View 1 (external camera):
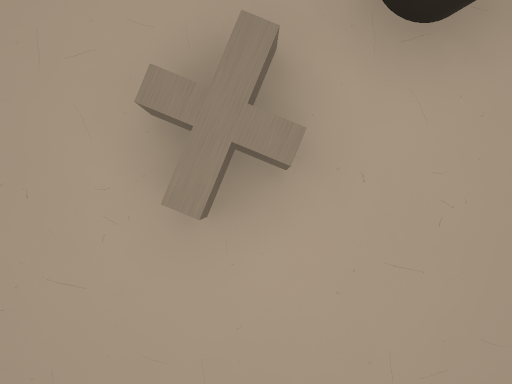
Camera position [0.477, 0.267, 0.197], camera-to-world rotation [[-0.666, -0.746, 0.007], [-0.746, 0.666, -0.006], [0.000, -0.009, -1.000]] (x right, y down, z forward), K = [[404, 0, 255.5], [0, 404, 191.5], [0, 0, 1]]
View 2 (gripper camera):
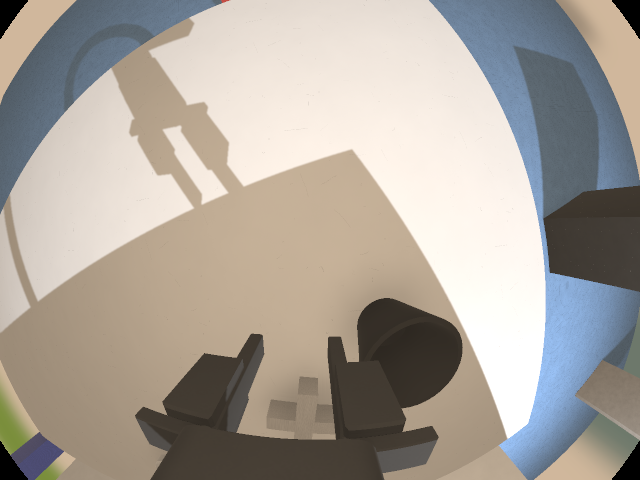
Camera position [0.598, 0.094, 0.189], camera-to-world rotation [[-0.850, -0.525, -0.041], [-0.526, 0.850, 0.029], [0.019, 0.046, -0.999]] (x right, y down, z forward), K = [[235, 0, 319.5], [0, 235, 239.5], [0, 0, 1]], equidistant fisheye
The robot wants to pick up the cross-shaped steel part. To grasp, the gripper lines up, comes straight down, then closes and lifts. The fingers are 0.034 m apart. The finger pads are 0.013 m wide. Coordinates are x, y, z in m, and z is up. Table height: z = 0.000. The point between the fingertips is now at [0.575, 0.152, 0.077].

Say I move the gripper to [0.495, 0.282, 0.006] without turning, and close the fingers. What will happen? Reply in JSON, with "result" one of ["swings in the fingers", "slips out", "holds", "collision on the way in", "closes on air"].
{"result": "holds"}

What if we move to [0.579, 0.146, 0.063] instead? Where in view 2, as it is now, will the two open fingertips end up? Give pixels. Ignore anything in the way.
[267, 323] and [325, 325]

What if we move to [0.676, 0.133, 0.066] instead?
[150, 217] and [194, 216]

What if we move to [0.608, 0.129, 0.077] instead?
[228, 277] and [294, 280]

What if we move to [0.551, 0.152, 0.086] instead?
[301, 374] and [366, 372]
